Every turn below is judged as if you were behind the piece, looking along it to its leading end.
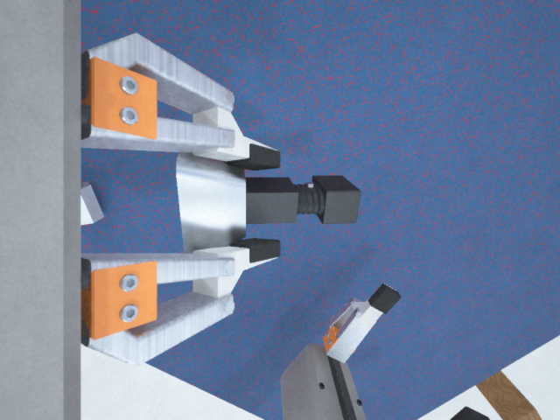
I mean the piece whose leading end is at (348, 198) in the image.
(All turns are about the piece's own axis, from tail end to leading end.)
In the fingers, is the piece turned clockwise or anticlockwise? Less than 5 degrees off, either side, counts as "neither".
Clockwise

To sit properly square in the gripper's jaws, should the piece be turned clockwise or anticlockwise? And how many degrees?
Anticlockwise, 23.3 degrees

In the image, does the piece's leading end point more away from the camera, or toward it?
Away
